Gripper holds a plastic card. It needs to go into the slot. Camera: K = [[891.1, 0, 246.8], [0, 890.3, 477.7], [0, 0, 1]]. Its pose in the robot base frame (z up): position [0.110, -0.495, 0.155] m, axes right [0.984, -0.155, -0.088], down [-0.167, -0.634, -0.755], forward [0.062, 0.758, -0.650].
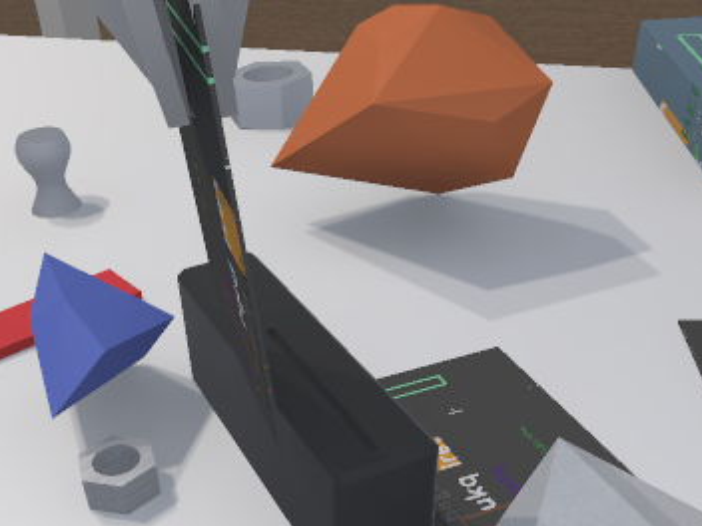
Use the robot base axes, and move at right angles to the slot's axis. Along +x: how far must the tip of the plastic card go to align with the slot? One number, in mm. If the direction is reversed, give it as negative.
15.4

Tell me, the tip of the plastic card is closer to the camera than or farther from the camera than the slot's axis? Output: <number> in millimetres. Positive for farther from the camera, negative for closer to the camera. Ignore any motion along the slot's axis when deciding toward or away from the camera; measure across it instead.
-2.6

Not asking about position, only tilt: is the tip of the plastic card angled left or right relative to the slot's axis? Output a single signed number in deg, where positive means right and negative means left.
5

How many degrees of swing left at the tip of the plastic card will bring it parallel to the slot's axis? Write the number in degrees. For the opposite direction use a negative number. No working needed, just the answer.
5

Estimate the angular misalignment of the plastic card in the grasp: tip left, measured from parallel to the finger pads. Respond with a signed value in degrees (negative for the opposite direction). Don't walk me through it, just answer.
0

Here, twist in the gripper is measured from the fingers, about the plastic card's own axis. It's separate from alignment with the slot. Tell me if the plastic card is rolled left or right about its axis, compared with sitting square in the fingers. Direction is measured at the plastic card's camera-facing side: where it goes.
Right

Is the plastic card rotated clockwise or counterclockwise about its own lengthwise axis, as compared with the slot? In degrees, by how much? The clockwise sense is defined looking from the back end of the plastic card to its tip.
Clockwise, 8 degrees

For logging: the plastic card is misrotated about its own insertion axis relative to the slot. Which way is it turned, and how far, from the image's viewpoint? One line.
clockwise 8 degrees

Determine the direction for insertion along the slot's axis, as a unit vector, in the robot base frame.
[0.00, 0.00, -1.00]

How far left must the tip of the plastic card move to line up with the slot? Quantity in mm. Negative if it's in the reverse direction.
-15.2

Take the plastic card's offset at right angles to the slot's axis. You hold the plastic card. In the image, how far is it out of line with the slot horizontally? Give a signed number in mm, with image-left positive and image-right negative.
+15.2 mm

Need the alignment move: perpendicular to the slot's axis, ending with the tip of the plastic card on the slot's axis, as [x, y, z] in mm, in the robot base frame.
[15.4, 0.4, 0.0]
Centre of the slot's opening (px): (317, 383)
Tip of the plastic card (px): (250, 382)
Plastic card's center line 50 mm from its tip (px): (206, 172)
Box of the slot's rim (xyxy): [265, 327, 379, 451]
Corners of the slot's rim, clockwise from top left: (265, 330), (274, 327), (379, 448), (369, 451)
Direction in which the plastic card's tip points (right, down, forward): [0.17, 0.72, 0.67]
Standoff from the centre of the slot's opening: 3.6 mm
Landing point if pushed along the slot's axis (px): (251, 395)
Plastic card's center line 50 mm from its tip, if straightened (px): (228, 166)
